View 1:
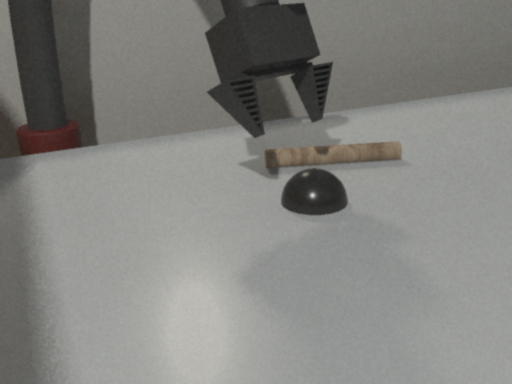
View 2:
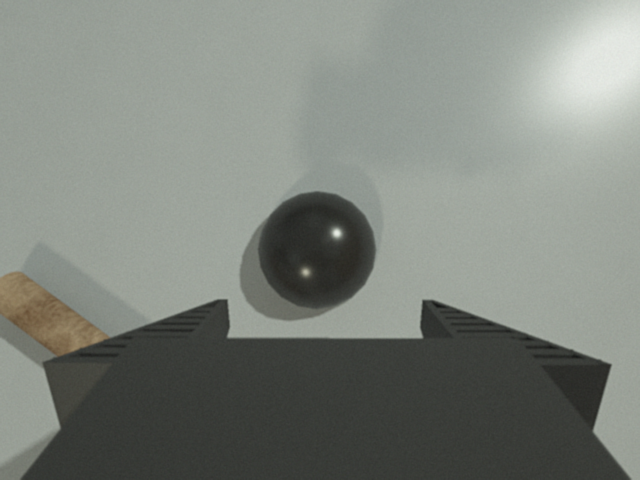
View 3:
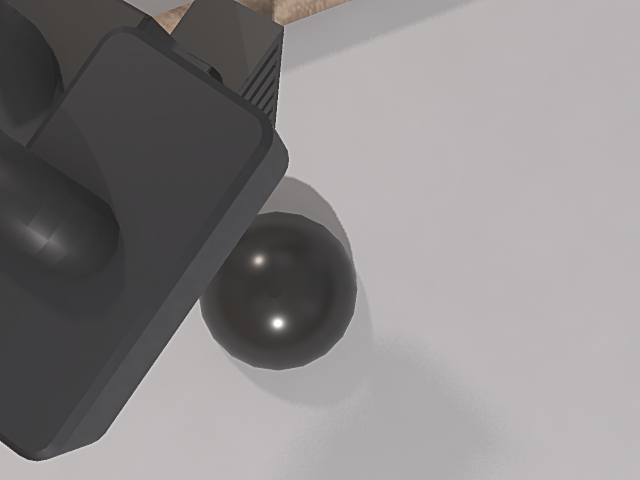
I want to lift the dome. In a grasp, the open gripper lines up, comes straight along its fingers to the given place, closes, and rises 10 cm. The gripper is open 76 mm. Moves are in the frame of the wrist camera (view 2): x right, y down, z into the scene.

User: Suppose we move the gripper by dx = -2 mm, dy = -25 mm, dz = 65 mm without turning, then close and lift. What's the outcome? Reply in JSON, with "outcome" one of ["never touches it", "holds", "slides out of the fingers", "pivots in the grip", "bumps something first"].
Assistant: {"outcome": "holds"}

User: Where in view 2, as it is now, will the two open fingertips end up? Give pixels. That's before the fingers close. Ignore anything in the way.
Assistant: [251, 248] and [387, 248]
